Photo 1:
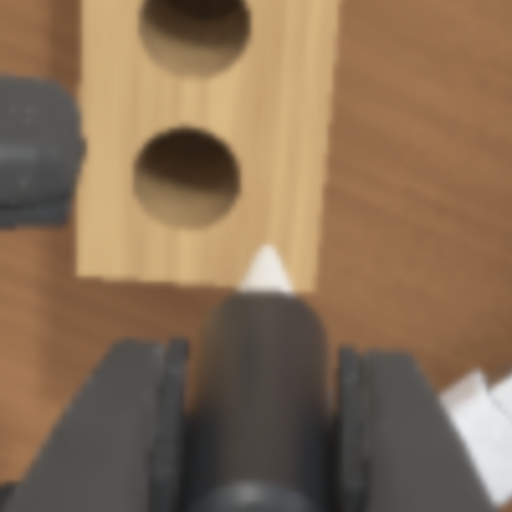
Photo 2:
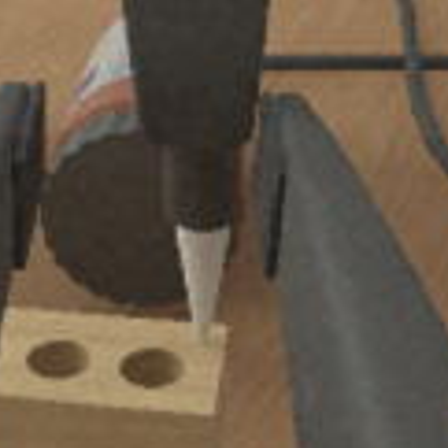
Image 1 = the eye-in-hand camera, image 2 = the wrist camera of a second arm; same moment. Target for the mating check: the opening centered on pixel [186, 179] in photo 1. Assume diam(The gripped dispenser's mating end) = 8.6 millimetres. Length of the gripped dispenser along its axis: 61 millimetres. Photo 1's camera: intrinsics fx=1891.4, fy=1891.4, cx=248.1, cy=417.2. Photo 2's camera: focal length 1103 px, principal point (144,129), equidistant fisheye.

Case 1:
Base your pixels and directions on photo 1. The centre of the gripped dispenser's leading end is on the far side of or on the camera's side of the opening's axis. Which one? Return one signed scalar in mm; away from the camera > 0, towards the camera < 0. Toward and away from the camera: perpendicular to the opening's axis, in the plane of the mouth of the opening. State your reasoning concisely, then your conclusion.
Photo 1: tip at (267,254), opening at (186,179)
Photo 2: tip at (202,340), opening at (152,367)
Let g be the gap along the axis, d the offset away from photo 1's camera, and s the offset to the right in photo 1
s ≈ 8.4 mm
In photo 1 it looks 5.9 mm out along the axis: 0.32 g + 0.94 d - 0.07 s = 5.9
In photo 2 it looks 4.4 mm out along the axis: 0.79 g - 0.11 d + 0.6 s = 4.4
Solving: g = 0.1 mm, d = 6.9 mm
Final answer: 6.9

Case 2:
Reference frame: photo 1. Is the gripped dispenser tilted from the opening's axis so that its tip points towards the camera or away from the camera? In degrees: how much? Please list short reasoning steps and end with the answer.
If it were straight, the gripped dispenser would be seen about 21° from end-on
It's seen about 20° from end-on
Its tail end leans 21 - 20 = 1° towards the camera, so its tip points away from the camera
Final answer: Away, 1 deg

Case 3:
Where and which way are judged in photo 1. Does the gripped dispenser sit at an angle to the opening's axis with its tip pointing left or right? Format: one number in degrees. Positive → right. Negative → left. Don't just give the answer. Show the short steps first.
Tip at (267,254)
50 mm back along its center line: (257,489)
If it were straight, that would be at (257,496)
The difference has a component of 1.5 px left
At about 13.62 px/mm, that's 1.5 / 13.62 = 0.1 mm
Its tail end leans asin(0.1 / 50) = 0° that way
Final answer: 0
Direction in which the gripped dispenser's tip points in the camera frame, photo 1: [0.02, -0.42, 0.91]
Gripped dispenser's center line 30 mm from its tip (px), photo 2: (203,175)
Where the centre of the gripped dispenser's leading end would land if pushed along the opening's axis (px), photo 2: (202,340)
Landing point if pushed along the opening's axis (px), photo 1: (267,254)
